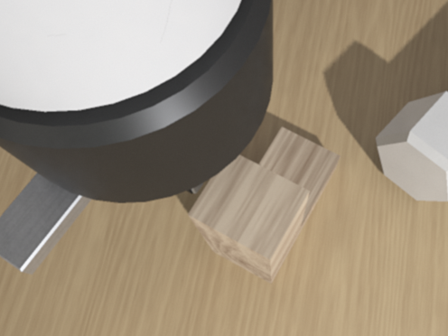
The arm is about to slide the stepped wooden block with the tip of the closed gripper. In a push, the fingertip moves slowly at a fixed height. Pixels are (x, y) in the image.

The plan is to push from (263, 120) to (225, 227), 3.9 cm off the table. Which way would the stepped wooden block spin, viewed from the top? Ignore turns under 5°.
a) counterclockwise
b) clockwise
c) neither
a
